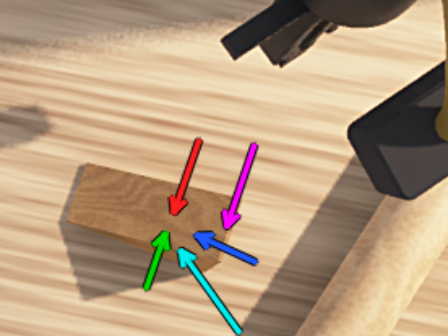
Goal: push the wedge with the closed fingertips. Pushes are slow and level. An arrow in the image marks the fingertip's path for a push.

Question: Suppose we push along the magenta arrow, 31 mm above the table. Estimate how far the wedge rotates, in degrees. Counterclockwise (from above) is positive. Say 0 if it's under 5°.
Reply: -27
